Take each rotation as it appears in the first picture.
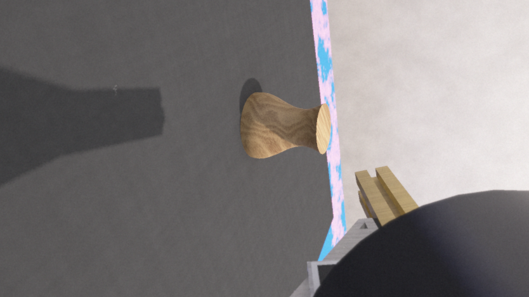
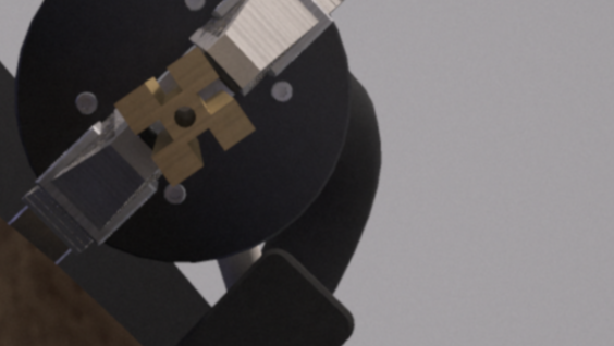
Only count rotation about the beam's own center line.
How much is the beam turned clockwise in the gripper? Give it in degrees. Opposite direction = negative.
-8.8
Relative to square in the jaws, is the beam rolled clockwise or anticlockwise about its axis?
anticlockwise
